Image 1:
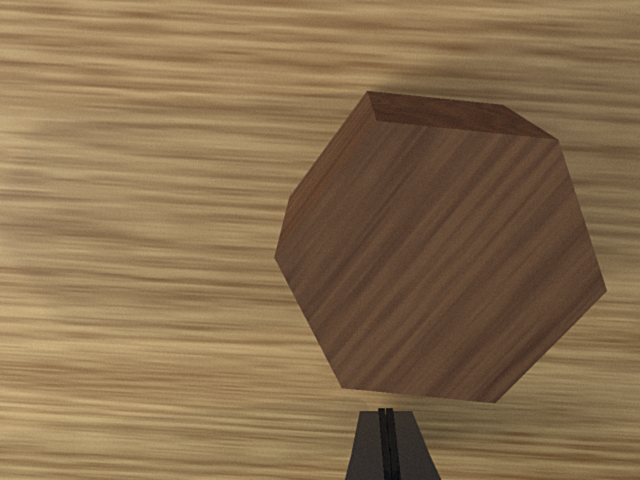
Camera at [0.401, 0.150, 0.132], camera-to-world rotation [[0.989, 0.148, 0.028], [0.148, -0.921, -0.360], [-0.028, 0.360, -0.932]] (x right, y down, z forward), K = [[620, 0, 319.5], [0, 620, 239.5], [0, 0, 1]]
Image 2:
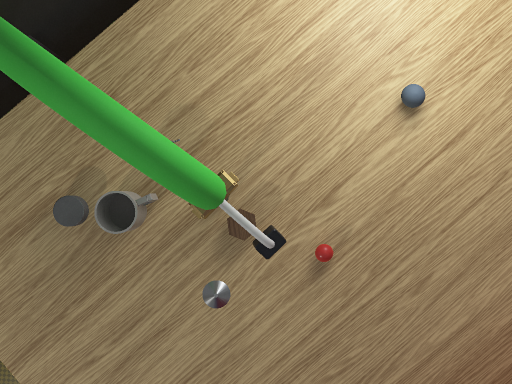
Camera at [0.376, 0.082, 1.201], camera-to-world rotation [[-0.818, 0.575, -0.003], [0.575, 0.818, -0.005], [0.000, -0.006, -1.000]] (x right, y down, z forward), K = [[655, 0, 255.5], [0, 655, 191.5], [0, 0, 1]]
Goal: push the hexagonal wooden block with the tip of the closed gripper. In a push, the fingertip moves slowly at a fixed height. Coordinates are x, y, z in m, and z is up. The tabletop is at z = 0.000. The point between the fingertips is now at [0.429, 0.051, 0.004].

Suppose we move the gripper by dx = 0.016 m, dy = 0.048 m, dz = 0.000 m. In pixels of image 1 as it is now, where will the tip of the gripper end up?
[494, 271]

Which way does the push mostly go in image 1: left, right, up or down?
up

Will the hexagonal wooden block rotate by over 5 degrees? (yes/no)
yes

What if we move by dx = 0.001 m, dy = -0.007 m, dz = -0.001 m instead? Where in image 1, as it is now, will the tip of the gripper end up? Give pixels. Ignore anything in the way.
[385, 451]

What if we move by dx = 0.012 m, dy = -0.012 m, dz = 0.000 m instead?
[422, 477]
